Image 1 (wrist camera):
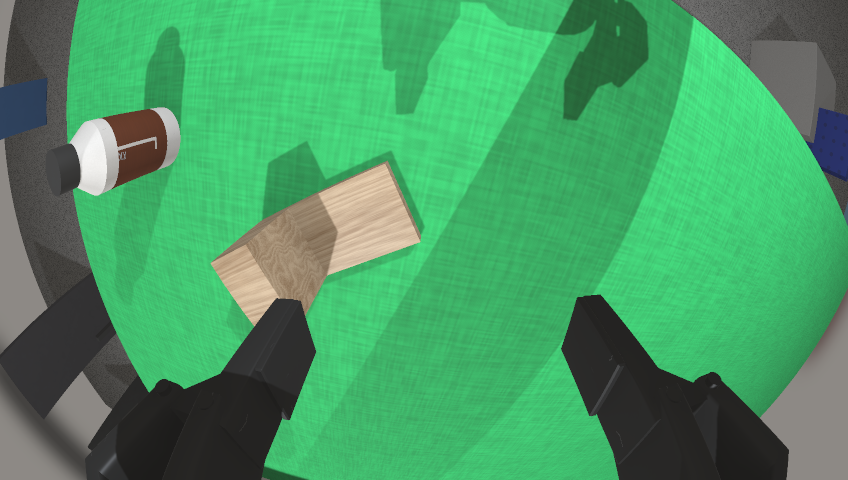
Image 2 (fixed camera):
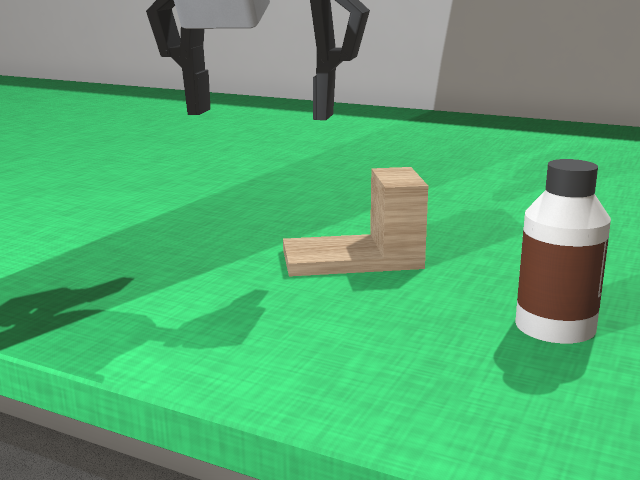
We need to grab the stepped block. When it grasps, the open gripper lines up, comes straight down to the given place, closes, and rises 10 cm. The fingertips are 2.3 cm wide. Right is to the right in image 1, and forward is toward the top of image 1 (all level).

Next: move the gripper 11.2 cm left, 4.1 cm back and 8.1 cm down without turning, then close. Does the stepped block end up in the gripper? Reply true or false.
true

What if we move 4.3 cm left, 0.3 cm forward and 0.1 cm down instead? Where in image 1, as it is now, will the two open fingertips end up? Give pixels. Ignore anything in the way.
[209, 307] and [439, 320]

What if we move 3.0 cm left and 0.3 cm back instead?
[238, 325] and [478, 336]
